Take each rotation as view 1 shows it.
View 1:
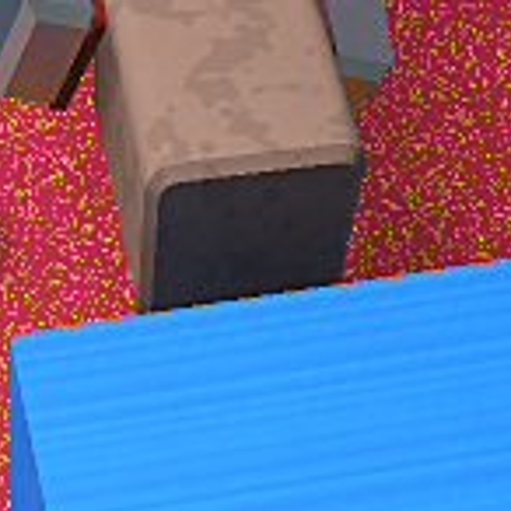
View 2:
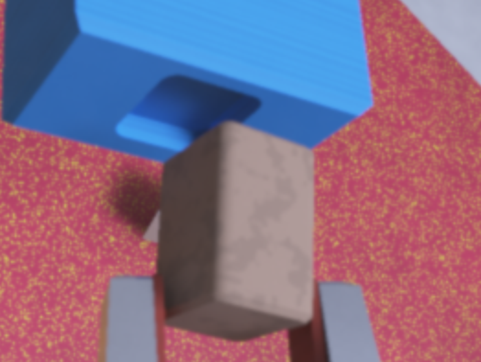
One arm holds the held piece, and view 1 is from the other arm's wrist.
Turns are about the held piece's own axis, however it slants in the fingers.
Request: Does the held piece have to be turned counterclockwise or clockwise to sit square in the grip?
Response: Clockwise
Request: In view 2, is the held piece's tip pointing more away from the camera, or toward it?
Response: Away
